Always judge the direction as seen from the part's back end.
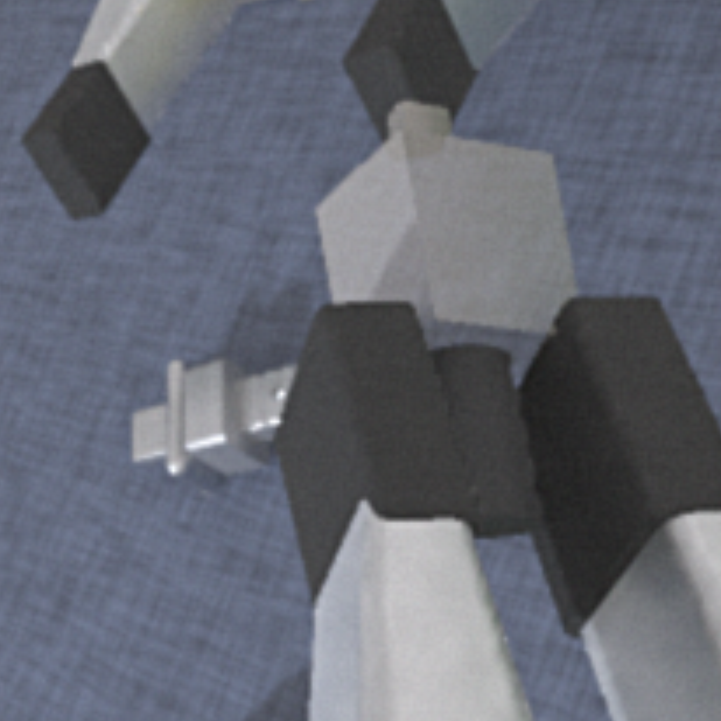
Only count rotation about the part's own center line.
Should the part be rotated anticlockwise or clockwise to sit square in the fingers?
Anticlockwise

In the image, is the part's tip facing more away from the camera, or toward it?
Away
